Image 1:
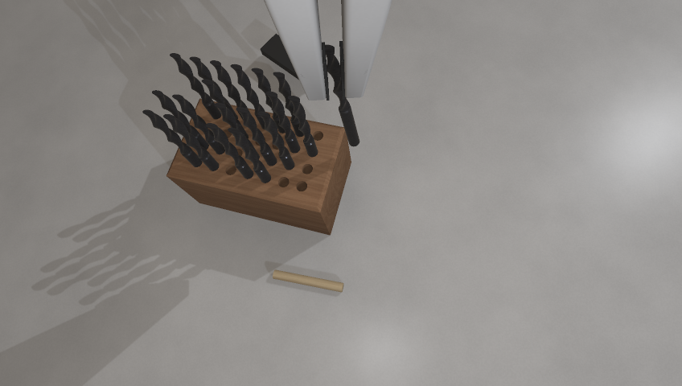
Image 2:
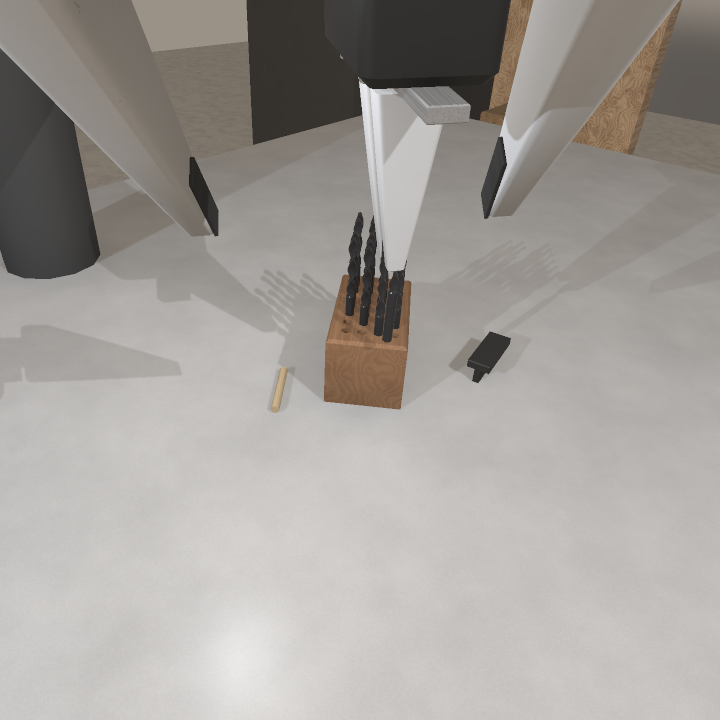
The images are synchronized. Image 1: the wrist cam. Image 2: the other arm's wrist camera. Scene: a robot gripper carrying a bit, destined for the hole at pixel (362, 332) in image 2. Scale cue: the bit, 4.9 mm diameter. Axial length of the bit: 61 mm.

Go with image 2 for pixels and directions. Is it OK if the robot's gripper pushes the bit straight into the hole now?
No. Swing the bit's tail end 5° toward the camera, pivoting on its lower end. Move the bit 13.4 mm left and 19.9 mm away from the camera. Then slide it straight in.
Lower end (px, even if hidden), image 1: (354, 142)
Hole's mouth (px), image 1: (307, 168)
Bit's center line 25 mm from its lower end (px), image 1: (345, 111)
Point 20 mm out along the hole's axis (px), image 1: (299, 150)
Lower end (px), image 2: (386, 340)
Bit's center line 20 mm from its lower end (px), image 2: (391, 305)
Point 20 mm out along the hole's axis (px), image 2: (364, 300)
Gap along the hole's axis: 8.9 mm
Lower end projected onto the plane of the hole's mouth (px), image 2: (385, 355)
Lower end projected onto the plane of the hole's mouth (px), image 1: (355, 150)
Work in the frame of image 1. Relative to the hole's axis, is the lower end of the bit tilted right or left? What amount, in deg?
4° right
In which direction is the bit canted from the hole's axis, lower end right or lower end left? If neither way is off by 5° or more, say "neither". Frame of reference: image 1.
neither
